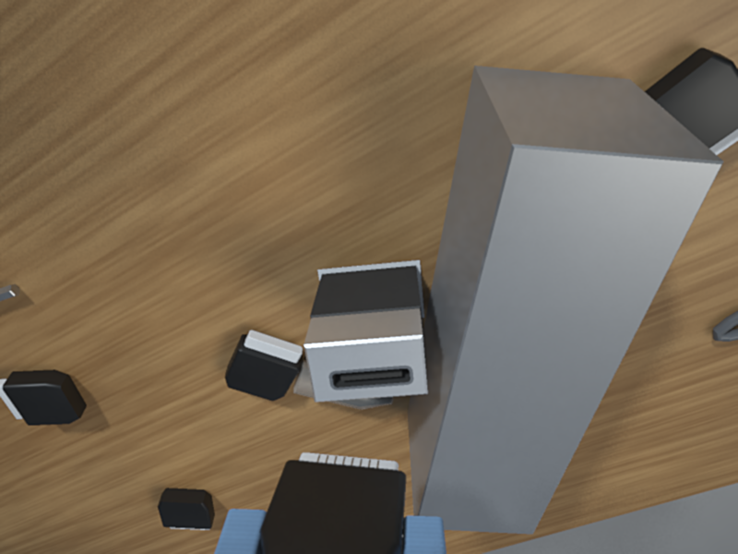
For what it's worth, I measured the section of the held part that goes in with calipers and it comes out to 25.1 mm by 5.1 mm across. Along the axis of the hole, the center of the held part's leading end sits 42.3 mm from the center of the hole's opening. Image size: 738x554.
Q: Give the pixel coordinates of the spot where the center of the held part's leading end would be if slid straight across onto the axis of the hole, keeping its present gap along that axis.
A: (366, 471)
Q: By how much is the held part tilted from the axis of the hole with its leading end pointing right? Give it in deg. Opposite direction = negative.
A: +5
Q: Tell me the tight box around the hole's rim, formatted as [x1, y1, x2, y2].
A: [332, 368, 410, 387]
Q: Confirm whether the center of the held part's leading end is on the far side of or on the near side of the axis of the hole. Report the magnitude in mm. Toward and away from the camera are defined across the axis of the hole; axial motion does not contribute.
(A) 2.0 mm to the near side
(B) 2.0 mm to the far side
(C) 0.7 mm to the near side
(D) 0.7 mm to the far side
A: A
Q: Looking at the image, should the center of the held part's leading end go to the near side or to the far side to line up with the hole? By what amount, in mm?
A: 2.0 mm to the far side
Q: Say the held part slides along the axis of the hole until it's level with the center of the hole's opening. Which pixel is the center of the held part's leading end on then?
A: (357, 371)
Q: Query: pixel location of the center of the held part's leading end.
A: (349, 464)
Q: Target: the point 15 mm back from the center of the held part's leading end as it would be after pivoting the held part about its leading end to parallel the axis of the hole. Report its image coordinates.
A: (344, 510)
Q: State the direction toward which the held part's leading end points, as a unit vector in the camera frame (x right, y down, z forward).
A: [0.12, -0.36, 0.92]
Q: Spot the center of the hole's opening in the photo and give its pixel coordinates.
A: (371, 377)
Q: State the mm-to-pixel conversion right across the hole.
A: 3.1
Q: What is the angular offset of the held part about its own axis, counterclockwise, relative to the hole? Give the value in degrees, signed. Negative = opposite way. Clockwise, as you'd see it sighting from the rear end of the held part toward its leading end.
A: -7
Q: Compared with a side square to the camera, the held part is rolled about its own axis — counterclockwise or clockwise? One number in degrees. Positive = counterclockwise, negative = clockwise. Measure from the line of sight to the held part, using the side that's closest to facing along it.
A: +10
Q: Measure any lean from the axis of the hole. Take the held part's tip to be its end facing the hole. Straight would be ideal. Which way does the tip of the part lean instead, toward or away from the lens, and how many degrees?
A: Away from the lens, 2°
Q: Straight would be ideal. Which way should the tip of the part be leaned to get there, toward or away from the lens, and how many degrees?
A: Toward the lens, 2°
